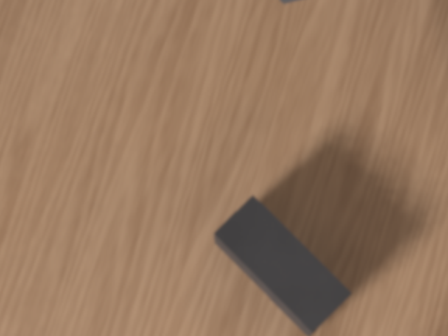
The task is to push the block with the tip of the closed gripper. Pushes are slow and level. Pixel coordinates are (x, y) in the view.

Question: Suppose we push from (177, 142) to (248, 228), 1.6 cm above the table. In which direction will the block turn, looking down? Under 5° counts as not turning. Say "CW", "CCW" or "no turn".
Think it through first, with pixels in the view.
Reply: In the view, it goes mostly down.
The center of mass is at (281, 267).
The push's line passes through the center of mass.
Pushing down, through the center of mass, slides it with almost no turn.
Answer: no turn
